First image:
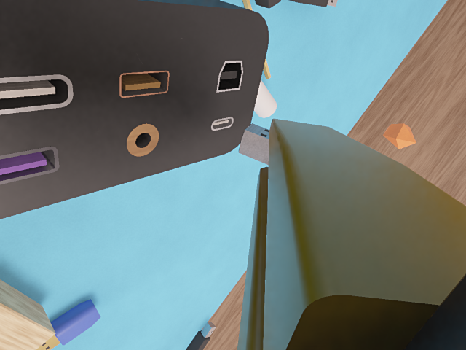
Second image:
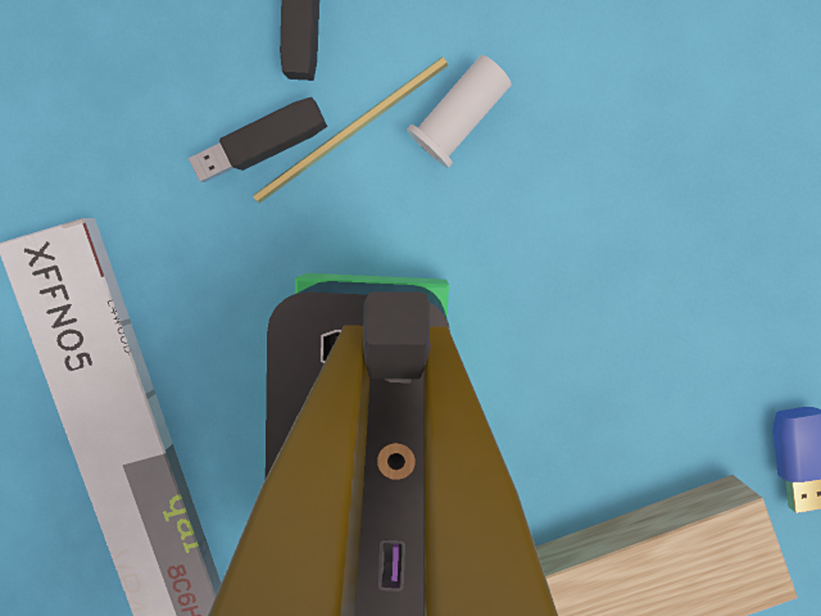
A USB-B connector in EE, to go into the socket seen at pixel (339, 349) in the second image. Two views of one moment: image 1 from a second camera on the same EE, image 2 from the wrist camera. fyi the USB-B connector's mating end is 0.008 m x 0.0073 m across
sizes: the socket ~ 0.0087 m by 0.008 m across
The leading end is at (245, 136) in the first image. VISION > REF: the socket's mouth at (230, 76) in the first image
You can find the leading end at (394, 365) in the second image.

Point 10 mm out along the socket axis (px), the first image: (254, 87)
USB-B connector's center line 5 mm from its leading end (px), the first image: (260, 142)
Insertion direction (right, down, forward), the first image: [-0.67, -0.50, 0.56]
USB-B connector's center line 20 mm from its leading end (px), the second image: (395, 348)
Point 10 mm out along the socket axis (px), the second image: (333, 357)
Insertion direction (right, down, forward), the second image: [0.02, -0.13, 0.99]
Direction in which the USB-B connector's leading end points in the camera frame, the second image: [-0.03, 0.27, 0.96]
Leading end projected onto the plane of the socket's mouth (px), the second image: (397, 355)
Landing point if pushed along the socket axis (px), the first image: (220, 121)

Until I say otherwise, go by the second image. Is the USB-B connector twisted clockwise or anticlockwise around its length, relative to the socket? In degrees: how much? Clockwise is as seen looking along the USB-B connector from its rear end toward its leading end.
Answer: 2 degrees anticlockwise

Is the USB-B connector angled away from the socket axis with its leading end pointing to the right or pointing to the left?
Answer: Left

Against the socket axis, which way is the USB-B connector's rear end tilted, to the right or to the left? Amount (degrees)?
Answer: 3 degrees right

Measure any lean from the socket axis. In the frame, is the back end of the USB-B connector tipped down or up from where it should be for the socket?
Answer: up

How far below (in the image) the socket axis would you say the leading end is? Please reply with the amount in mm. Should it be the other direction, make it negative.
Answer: 1.6

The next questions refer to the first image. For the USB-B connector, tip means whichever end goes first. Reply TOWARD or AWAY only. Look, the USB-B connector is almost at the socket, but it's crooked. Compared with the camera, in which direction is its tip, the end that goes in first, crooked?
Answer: TOWARD

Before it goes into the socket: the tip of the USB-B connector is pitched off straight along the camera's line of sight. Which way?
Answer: Toward the lens

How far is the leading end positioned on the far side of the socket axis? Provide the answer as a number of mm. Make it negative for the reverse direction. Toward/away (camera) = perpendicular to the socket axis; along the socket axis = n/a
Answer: 5.8

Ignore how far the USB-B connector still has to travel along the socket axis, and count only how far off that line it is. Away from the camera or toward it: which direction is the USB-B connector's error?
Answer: Away from the camera.
